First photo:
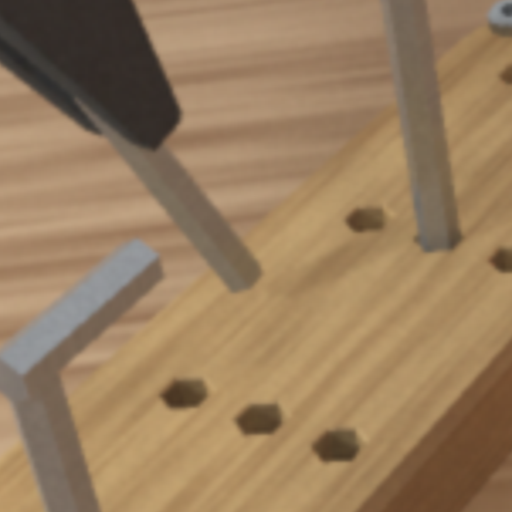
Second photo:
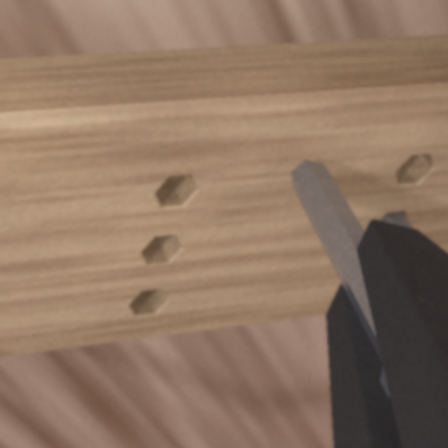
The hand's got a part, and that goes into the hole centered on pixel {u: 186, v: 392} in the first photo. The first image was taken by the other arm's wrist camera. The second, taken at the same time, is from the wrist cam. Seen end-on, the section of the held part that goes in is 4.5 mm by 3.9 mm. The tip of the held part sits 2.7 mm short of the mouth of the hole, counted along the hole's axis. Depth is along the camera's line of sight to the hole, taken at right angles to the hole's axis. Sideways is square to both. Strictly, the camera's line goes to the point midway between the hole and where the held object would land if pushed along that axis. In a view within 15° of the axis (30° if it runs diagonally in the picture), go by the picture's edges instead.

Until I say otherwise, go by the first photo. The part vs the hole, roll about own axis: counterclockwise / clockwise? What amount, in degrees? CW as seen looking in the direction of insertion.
Clockwise, 10 deg
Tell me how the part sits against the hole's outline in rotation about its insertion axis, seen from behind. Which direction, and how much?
Clockwise, 10 degrees
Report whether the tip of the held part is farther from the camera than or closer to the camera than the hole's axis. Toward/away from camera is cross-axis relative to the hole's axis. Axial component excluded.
Farther
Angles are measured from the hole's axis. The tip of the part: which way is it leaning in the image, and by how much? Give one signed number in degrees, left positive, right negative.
-21°
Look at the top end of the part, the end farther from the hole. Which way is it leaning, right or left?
Left
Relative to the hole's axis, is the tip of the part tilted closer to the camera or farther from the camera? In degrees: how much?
Farther, 1 deg
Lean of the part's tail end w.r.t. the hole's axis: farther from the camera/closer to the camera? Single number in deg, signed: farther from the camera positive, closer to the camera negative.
-1
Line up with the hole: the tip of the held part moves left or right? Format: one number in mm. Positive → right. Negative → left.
-8.4
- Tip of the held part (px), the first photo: (246, 279)
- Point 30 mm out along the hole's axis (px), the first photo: (121, 138)
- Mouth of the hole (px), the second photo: (176, 192)
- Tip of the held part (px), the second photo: (308, 175)
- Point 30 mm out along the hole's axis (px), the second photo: (285, 389)
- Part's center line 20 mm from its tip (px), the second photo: (354, 259)
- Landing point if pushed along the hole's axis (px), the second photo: (298, 161)
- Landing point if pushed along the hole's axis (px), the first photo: (251, 300)
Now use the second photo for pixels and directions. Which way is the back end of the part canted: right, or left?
It's canted left.
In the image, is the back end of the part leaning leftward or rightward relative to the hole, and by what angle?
Leftward, 4°
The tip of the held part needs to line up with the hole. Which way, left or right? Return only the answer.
Left
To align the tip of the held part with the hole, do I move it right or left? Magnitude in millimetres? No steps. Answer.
Left, 13.6 mm
